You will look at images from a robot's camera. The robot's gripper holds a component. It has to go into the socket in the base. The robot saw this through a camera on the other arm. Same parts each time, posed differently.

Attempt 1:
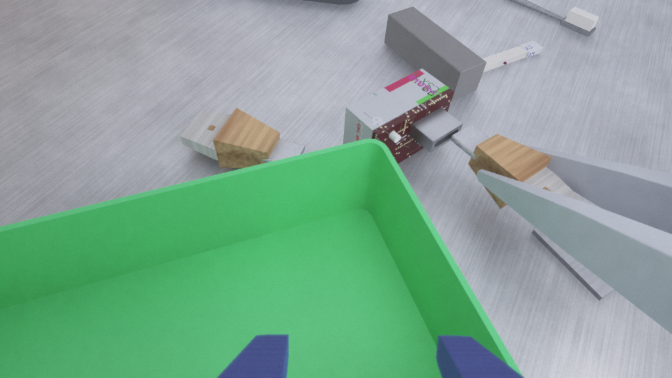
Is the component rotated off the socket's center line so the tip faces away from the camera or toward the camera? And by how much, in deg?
away, 0.9°

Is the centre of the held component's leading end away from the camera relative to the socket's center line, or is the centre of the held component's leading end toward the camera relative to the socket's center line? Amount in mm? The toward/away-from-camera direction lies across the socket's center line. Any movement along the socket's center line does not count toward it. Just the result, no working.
away, 6.5 mm

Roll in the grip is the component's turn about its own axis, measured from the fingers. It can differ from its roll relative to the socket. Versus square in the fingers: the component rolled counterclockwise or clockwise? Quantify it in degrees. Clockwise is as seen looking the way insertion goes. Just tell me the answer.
clockwise, 3.4°

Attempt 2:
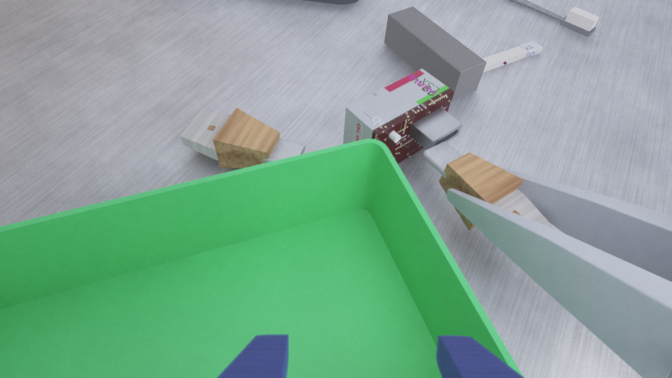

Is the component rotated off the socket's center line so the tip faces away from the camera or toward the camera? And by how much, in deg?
away, 0.5°

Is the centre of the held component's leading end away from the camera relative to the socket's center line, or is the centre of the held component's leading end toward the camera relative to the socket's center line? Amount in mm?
toward, 7.3 mm

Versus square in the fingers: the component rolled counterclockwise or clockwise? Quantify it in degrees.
0.0°

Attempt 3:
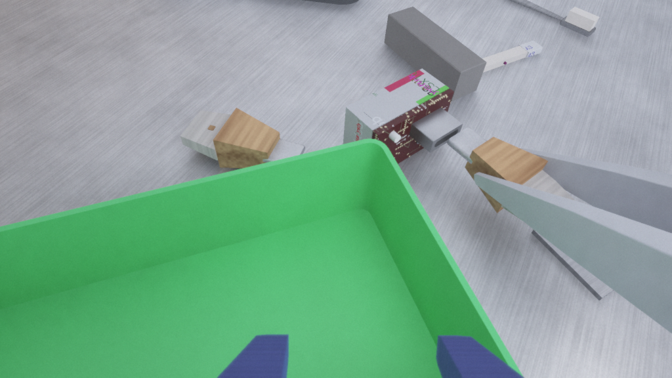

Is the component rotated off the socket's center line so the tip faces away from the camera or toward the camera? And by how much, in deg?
toward, 1.1°

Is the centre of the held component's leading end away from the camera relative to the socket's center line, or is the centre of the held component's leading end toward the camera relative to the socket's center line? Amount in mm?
away, 5.6 mm

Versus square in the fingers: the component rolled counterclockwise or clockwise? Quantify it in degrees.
0.0°

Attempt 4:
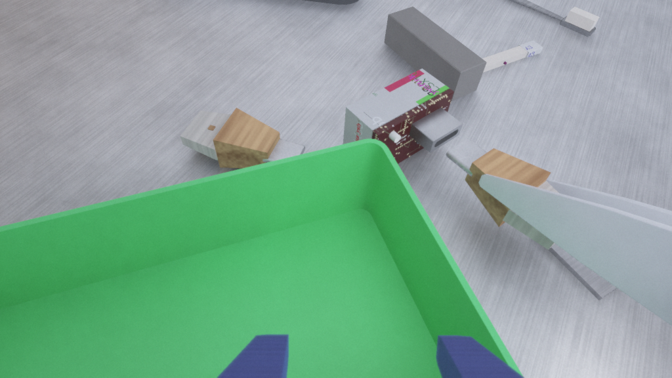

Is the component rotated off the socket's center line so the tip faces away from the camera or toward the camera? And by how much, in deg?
0.0°

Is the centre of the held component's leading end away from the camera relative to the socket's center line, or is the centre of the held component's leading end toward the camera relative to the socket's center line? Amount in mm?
away, 0.1 mm

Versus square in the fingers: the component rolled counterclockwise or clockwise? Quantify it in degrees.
counterclockwise, 30.9°

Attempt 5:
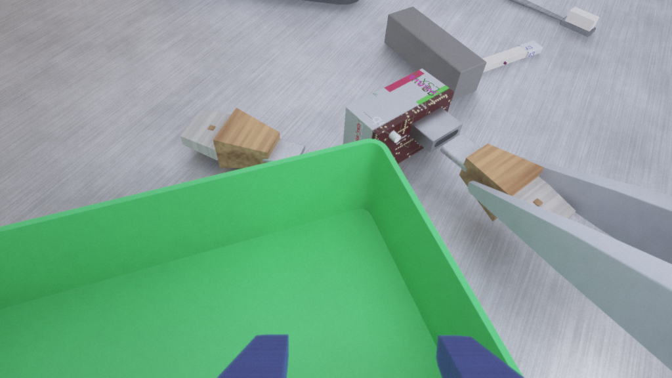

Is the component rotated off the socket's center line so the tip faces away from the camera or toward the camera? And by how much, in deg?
0.0°

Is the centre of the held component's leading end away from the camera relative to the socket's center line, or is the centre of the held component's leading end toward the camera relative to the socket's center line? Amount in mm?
0.0 mm

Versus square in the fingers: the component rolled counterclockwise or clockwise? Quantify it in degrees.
0.0°

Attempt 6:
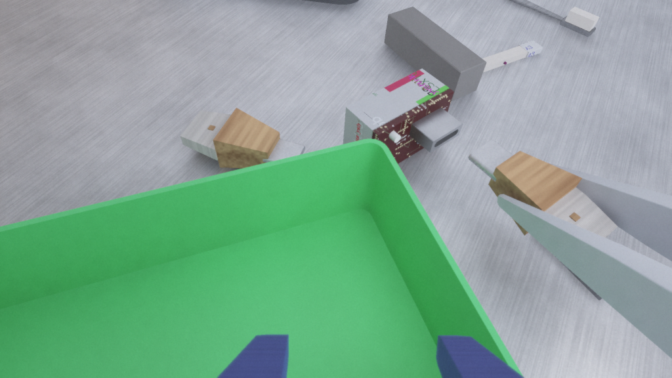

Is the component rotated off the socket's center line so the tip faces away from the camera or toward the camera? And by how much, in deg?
away, 1.4°

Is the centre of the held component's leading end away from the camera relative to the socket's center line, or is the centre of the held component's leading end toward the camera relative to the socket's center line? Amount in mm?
toward, 6.8 mm

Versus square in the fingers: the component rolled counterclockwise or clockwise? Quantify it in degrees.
0.0°
